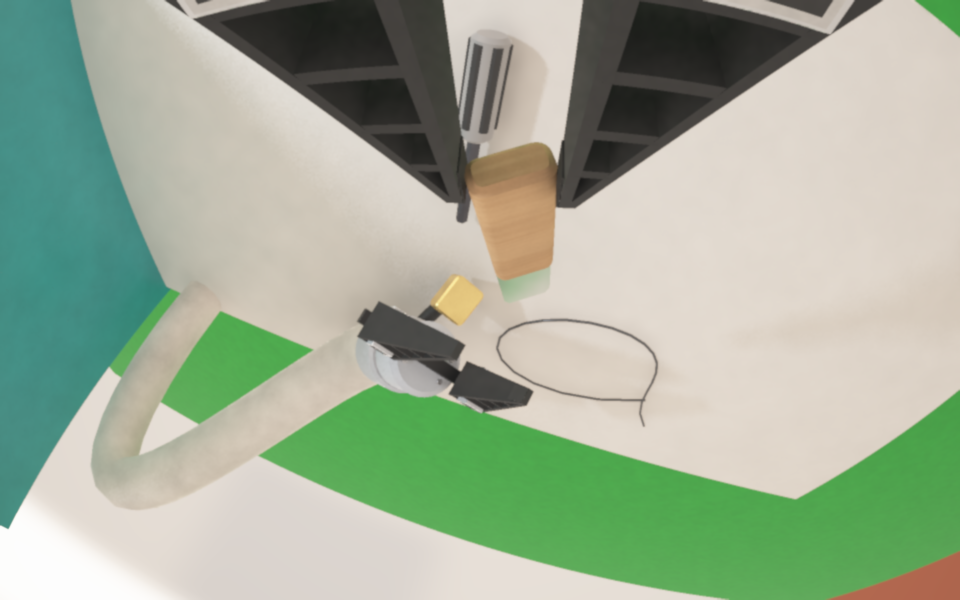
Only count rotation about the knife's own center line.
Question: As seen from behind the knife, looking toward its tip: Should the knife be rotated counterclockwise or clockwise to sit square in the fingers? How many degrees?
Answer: clockwise, 20°
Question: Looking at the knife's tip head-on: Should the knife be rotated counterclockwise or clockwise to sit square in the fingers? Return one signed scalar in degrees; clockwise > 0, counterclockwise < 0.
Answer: -20
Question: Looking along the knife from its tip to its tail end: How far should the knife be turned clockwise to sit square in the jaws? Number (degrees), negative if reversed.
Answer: -20
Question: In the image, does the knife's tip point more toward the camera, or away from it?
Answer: away
